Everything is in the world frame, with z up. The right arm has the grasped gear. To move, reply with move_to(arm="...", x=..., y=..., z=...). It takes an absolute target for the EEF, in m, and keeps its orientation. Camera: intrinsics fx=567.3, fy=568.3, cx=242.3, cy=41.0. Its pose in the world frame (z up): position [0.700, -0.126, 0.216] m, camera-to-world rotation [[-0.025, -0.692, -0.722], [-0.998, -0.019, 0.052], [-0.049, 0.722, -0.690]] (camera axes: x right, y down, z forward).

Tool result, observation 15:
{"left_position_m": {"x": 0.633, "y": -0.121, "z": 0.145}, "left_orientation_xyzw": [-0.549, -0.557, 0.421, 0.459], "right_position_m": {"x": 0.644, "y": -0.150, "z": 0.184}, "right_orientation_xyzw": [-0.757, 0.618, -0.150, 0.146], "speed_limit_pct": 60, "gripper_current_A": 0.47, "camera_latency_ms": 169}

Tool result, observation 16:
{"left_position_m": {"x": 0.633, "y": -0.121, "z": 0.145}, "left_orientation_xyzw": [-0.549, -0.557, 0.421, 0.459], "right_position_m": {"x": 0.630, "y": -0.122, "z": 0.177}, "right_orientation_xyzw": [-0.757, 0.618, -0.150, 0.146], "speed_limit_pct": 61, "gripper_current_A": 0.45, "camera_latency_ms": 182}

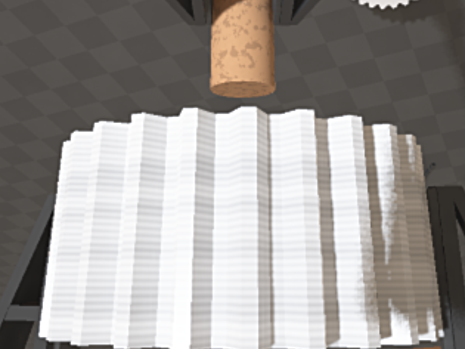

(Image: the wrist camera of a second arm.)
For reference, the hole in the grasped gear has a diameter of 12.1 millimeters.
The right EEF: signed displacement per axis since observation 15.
{"x": -0.014, "y": 0.028, "z": -0.007}
